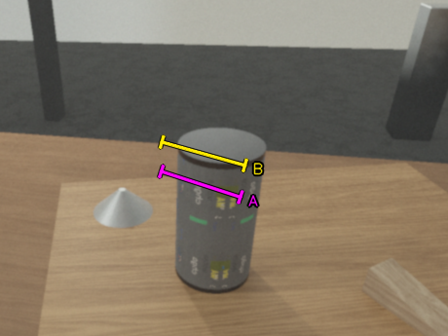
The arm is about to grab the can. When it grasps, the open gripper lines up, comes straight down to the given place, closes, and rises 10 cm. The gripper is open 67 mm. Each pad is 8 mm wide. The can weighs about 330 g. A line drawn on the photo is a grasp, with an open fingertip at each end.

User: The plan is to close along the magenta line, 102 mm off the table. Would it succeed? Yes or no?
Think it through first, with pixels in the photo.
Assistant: Open fingertips: (161, 171) and (240, 197)
Way in: clear.
The fingers overlap it by 20 mm from their tips.
They meet a corner or a slope.
That's too steep for friction to hold.
Answer: No
